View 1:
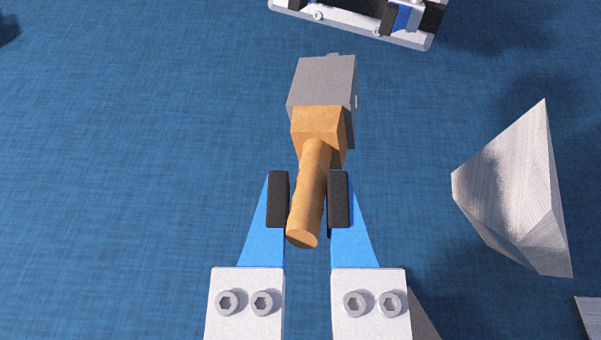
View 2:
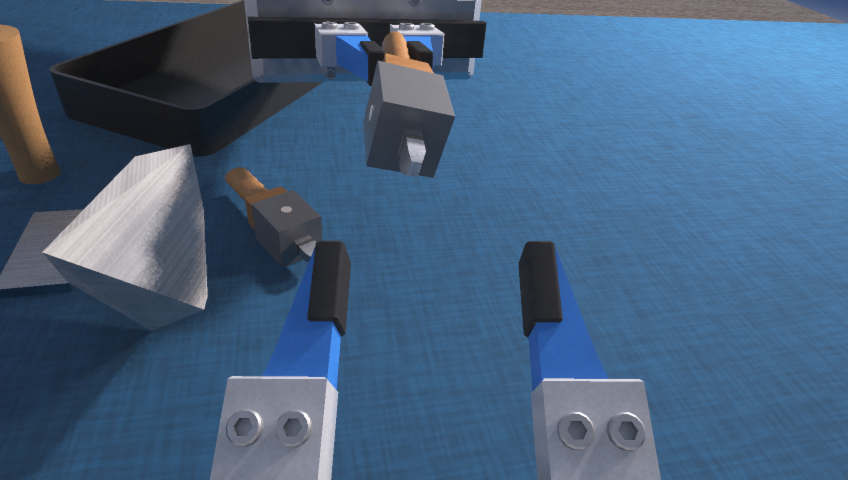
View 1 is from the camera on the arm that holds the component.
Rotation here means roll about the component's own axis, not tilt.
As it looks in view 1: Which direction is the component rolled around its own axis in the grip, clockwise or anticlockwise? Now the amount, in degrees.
10° anticlockwise
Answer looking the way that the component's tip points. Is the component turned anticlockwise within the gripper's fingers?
yes
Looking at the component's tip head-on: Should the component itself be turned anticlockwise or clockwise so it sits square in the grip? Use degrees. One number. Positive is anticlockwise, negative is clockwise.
10
